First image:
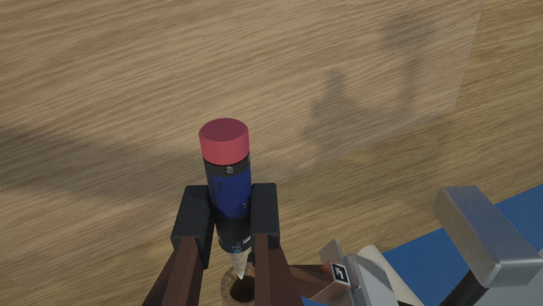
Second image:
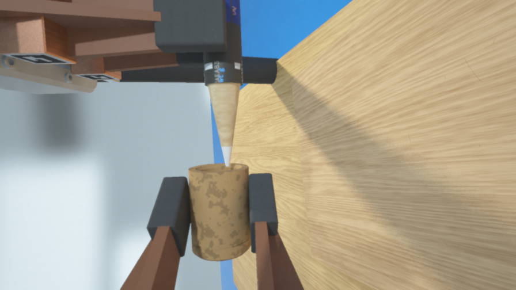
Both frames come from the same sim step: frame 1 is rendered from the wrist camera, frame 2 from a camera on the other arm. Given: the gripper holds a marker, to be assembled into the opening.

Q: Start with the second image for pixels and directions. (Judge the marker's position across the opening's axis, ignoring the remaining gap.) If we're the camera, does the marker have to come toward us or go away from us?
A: toward us

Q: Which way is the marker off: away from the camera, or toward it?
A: away

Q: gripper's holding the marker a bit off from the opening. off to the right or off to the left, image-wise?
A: to the right

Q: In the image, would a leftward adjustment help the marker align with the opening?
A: Yes
